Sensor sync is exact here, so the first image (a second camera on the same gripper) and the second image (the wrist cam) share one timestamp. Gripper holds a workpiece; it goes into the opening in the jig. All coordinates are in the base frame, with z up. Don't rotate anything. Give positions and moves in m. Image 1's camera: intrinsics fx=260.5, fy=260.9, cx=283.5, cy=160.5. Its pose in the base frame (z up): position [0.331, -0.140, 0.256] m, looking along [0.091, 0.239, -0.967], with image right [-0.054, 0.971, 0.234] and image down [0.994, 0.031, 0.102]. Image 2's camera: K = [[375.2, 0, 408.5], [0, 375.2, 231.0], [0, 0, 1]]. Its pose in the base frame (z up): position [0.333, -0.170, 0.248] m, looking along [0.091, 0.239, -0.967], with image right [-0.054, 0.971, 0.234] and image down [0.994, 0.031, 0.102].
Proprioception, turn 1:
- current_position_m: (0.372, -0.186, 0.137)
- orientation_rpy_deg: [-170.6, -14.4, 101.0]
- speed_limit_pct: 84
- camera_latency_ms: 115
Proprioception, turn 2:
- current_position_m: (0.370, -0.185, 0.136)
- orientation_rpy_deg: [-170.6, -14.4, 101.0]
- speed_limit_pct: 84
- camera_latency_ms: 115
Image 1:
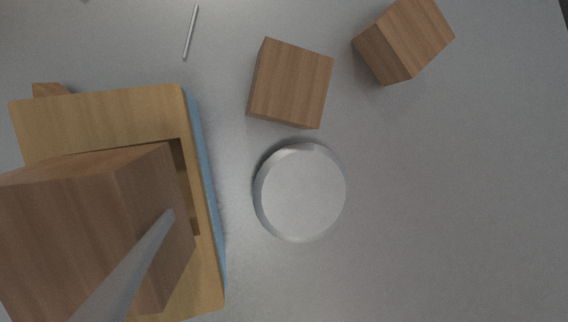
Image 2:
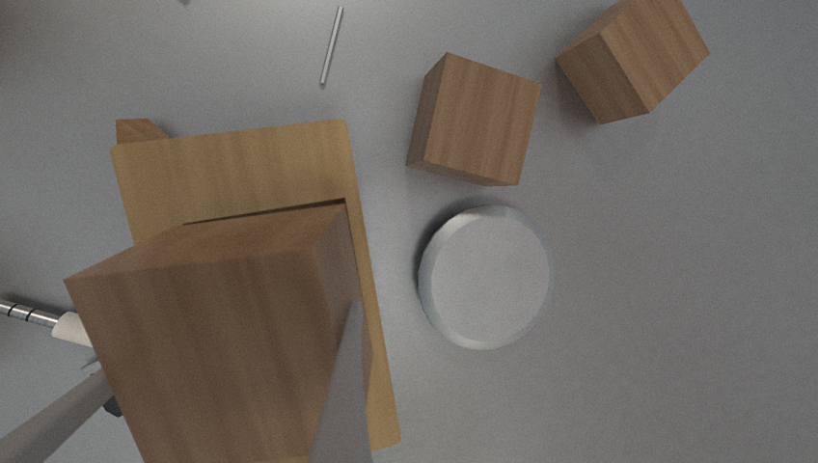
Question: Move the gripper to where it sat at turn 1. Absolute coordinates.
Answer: (0.372, -0.186, 0.137)
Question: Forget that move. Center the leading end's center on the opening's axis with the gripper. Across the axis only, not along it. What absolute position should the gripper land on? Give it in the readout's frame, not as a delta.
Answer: (0.370, -0.185, 0.136)
